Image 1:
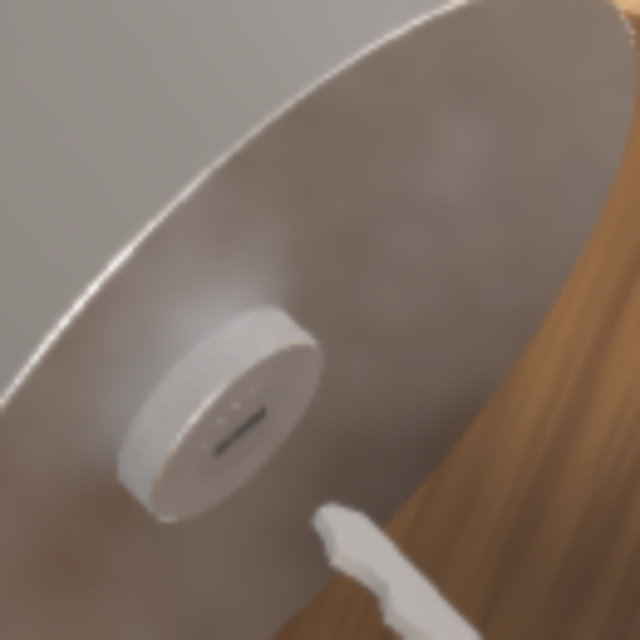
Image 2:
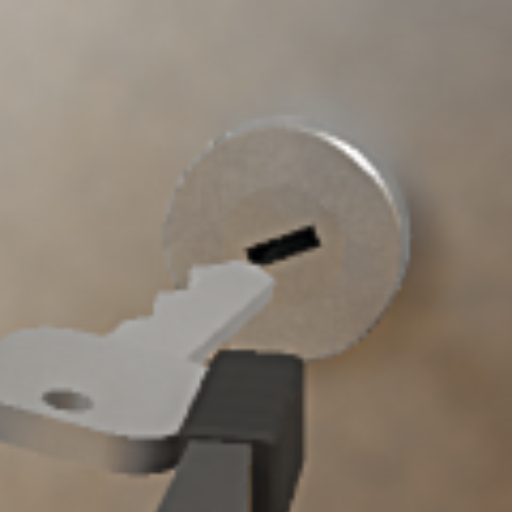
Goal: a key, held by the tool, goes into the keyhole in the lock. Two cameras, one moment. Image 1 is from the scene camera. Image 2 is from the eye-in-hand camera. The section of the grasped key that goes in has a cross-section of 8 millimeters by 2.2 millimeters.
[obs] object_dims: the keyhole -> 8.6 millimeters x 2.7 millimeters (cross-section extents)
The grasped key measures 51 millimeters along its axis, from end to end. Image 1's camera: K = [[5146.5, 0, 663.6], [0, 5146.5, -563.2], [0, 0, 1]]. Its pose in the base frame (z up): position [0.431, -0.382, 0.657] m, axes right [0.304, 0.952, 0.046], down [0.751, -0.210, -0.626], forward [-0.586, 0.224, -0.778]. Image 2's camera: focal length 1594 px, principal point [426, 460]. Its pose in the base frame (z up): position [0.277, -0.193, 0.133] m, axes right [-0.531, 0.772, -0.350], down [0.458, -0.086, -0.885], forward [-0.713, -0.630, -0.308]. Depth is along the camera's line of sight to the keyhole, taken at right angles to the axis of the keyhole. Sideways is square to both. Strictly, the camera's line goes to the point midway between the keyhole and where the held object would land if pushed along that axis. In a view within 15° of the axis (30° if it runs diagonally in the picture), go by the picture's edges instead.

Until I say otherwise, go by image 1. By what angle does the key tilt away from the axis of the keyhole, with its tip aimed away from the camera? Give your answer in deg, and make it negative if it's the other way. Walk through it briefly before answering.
Tip at [322, 513]
20 mm back along its center line: [431, 629]
If it were straight, that would be at [440, 625]
The difference has a component of 3.2 px toward the camera
At about 2.67 px/mm, that's 3.2 / 2.67 = 1.2 mm
Its tail end leans asin(1.2 / 20) = 3° that way, so its tip points away from the camera
=> +3

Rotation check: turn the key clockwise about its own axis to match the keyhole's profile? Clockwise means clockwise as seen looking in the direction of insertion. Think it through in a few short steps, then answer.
Across its tip, its midline runs from [318, 519] to [325, 506]
Matched to the keyhole, that would run from [322, 517] to [322, 508]
So it's rolled about 33° clockwise
=> no
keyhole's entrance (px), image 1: [239, 432]
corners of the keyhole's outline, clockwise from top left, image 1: [212, 449], [266, 404], [266, 415], [213, 460]
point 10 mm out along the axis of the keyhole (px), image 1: [297, 487]
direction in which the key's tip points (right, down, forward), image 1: [-0.66, -0.58, 0.48]
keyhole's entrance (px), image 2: [282, 247]
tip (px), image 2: [244, 272]
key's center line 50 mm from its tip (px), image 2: [51, 431]
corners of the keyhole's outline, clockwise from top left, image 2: [244, 248], [312, 224], [321, 246], [253, 270]
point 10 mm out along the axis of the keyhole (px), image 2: [264, 270]
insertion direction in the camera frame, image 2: [0.11, -0.37, 0.92]
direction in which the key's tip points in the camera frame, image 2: [0.19, -0.35, 0.92]
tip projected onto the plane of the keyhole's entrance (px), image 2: [273, 238]
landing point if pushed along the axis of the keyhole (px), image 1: [235, 430]

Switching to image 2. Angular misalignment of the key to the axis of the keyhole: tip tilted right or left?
right
